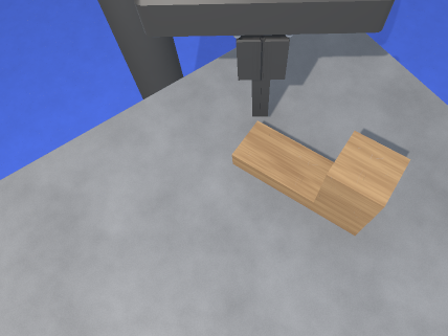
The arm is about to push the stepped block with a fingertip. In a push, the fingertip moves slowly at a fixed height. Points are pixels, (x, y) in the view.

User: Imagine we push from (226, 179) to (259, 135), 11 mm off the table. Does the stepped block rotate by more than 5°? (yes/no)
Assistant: yes
